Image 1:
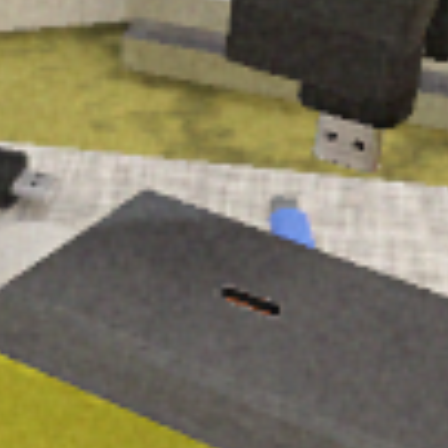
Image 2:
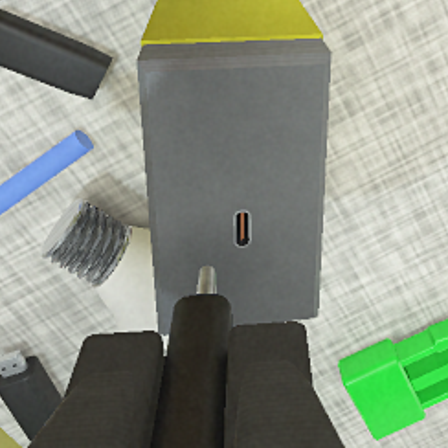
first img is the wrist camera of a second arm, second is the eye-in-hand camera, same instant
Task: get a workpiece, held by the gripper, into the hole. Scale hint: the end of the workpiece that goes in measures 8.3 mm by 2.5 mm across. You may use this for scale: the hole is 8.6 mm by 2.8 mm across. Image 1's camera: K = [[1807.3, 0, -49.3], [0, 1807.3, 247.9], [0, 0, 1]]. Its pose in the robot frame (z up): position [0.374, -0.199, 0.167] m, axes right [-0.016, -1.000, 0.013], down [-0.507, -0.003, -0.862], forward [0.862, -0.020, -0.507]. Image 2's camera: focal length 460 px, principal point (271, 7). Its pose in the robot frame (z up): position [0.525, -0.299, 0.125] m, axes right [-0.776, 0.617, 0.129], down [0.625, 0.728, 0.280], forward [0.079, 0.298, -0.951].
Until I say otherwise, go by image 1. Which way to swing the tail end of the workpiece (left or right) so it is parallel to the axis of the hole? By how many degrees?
2° left
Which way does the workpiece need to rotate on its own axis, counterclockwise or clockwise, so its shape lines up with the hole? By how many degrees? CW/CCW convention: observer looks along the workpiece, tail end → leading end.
2° clockwise
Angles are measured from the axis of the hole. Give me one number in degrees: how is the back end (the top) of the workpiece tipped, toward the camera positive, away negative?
-4°
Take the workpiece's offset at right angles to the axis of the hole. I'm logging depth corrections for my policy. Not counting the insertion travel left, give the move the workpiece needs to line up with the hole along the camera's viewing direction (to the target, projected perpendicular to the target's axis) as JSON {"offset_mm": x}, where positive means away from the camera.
{"offset_mm": -3}
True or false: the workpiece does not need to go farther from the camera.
True
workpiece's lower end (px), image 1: (344, 163)
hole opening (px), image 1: (250, 301)
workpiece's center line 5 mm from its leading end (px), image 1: (351, 124)
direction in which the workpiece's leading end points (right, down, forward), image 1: [-0.06, 0.89, 0.45]
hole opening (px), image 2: (242, 228)
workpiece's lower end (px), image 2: (208, 285)
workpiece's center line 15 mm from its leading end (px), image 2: (199, 385)
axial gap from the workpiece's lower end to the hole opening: 0.019 m
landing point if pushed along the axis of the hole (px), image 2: (208, 202)
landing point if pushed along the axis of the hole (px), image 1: (325, 298)
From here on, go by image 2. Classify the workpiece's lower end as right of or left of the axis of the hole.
left
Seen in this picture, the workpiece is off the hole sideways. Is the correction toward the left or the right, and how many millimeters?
Toward the right, 7 mm
